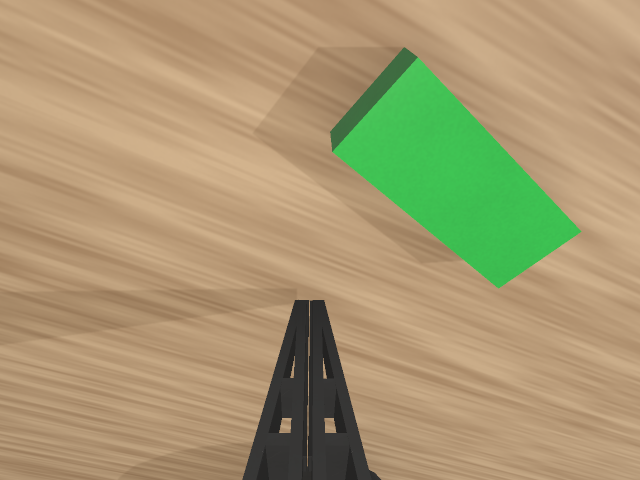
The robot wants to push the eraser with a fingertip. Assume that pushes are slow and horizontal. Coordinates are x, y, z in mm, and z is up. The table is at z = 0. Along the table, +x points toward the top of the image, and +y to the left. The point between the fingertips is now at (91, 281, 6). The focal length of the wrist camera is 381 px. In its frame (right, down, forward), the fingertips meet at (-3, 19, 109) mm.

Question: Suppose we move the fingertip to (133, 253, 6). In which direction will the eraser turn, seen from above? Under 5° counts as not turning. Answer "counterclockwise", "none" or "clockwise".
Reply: clockwise

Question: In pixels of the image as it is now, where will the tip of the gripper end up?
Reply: (429, 170)
